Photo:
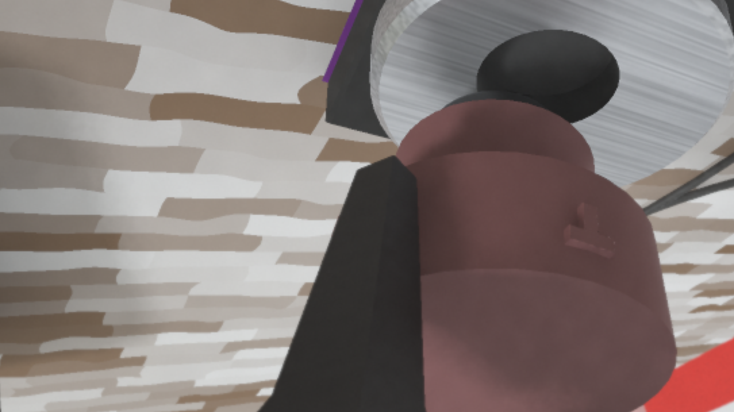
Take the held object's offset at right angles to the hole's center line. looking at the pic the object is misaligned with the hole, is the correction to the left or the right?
to the right
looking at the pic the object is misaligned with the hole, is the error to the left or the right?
to the left
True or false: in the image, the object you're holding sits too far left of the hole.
True
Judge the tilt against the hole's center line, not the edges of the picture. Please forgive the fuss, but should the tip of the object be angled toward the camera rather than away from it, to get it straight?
Yes
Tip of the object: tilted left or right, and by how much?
Right by 1.6°
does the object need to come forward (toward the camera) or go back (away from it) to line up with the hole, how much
forward, 6 mm
